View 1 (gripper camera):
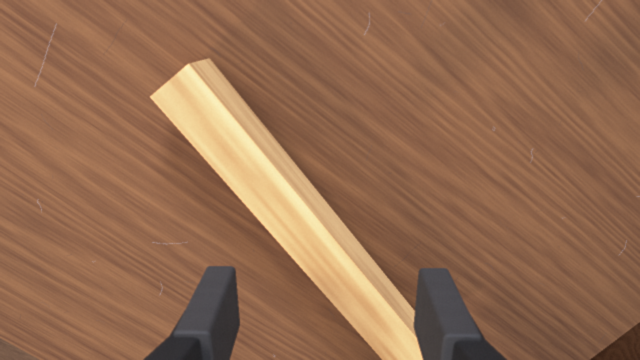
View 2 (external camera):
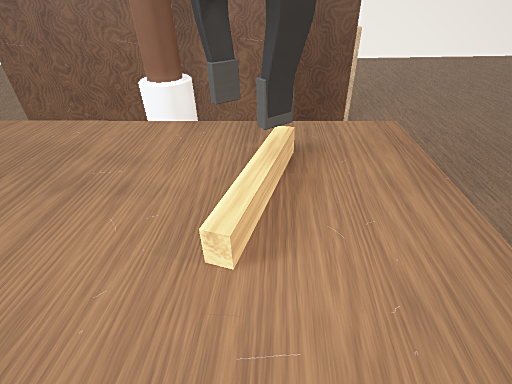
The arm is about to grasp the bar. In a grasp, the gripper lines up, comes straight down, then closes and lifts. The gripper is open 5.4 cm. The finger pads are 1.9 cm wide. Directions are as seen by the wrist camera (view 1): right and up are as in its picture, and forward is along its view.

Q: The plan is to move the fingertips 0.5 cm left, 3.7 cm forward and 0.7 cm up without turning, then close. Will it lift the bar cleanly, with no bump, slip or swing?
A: No.

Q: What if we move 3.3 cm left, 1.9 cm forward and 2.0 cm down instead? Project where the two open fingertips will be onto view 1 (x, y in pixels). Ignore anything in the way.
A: [155, 337] and [308, 339]
